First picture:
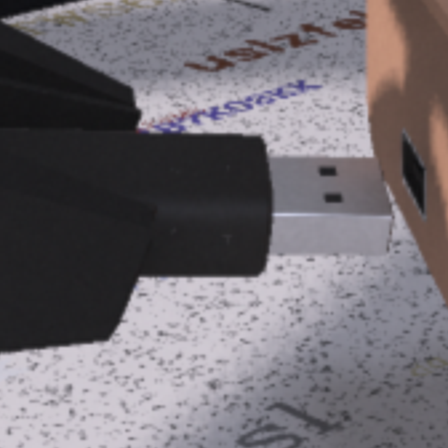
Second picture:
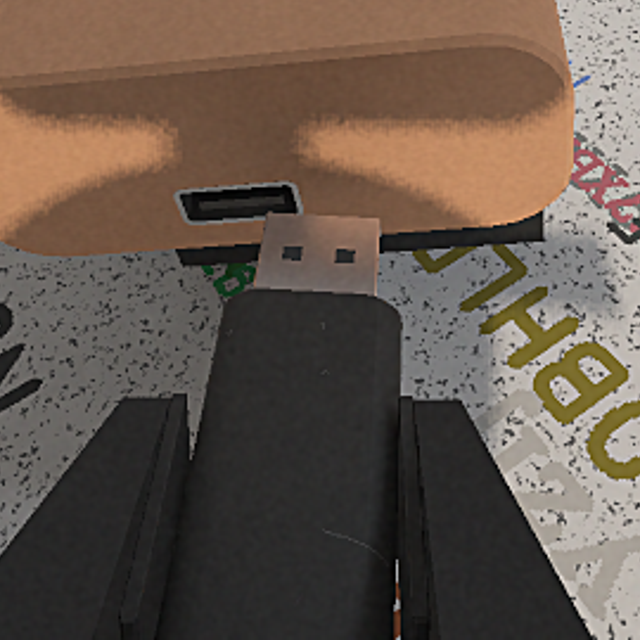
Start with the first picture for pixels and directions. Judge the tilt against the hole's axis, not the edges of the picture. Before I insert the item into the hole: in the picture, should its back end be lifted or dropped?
Dropped
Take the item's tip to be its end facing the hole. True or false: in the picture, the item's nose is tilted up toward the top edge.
False
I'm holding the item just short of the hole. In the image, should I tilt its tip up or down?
Up
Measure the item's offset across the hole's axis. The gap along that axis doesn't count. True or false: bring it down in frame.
False
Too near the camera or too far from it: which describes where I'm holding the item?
Too near the camera.
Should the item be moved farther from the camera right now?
Yes
